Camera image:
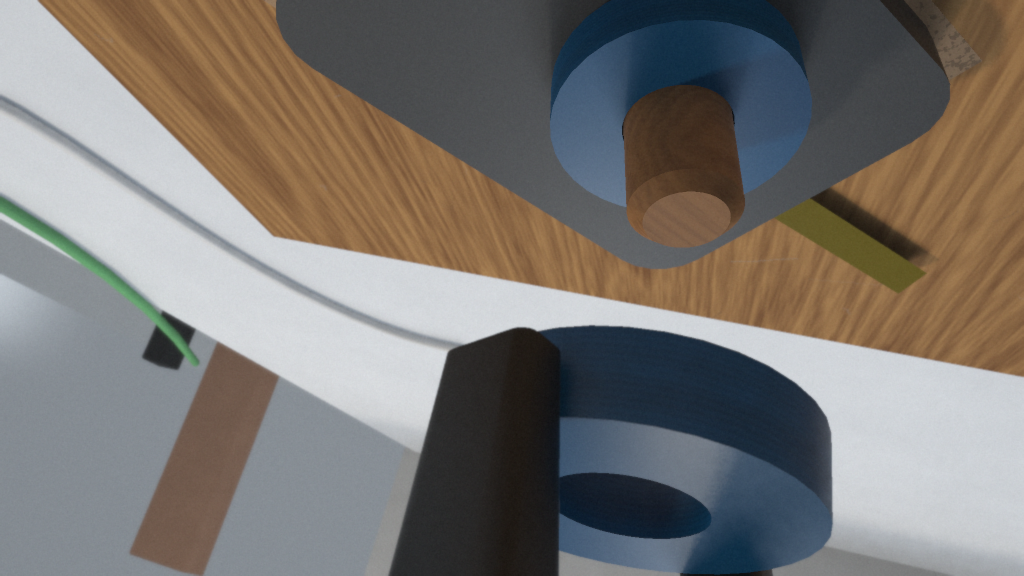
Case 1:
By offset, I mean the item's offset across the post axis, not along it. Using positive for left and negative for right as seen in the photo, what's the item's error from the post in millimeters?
+7.0 mm
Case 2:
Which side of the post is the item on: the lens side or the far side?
the lens side
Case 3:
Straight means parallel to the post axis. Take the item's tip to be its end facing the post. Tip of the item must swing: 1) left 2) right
1
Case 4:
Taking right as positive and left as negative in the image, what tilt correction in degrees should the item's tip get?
-9°
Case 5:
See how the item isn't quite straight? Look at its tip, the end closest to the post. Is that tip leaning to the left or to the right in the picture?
Right
